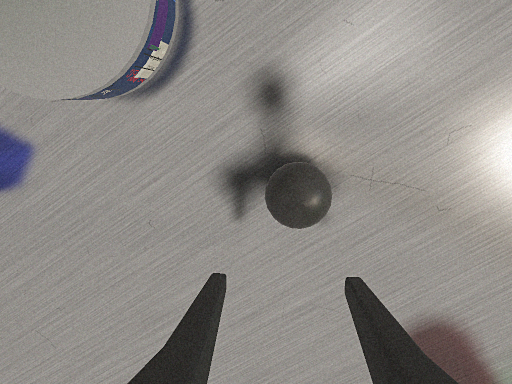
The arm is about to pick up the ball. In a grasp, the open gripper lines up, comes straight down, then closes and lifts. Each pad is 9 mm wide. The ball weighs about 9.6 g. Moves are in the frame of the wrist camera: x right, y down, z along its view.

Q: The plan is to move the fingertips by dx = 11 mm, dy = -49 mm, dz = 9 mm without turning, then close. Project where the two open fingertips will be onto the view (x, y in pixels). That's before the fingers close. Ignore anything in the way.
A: [253, 167] and [365, 169]

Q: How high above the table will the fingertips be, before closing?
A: 19 mm

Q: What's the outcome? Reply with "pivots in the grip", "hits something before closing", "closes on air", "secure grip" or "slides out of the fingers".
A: slides out of the fingers
